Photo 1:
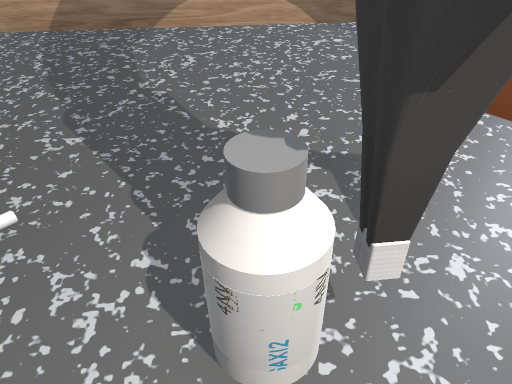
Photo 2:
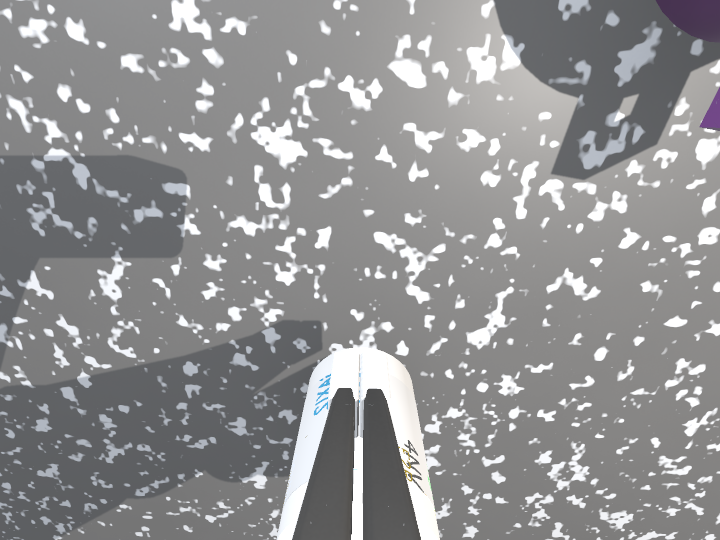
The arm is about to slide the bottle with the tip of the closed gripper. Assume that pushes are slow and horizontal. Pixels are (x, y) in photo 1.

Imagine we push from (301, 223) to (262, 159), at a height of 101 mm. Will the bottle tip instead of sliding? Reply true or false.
true
